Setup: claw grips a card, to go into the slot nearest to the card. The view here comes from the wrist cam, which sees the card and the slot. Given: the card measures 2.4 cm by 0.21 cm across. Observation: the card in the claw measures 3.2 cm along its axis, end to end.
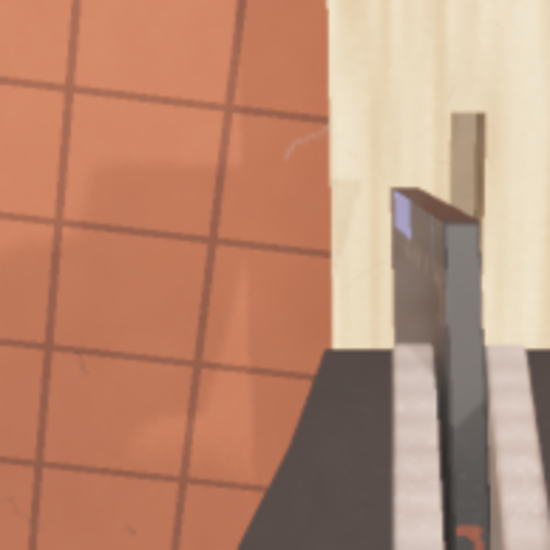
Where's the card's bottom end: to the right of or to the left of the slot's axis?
Left
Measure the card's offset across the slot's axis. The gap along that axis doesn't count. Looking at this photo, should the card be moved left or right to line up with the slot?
It should be moved right.
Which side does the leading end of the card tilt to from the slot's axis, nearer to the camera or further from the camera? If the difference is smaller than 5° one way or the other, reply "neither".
Further
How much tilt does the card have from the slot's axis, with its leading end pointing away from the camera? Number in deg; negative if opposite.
31
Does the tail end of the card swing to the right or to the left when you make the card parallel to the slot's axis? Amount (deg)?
7° left
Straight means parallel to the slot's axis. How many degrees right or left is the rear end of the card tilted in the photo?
7° right.
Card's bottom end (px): (407, 354)
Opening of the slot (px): (465, 243)
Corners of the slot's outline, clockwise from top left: (450, 111), (486, 111), (480, 365), (446, 365)
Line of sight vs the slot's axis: 37°
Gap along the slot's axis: 13.0 mm
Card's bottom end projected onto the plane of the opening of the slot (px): (406, 244)
